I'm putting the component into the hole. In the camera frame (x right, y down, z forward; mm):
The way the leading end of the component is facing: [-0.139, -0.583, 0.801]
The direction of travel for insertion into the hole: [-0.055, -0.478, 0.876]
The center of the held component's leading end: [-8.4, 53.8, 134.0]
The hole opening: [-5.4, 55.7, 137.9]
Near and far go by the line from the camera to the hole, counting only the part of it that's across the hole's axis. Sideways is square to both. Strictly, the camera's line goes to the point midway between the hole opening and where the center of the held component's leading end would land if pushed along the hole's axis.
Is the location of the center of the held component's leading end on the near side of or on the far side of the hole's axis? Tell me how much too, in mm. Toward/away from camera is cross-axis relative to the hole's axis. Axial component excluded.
3.5 mm to the near side
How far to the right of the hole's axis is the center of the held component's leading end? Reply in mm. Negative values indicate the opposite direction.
-3.2
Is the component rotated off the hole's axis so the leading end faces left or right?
left
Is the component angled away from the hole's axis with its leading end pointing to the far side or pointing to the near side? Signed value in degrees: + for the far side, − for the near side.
-7
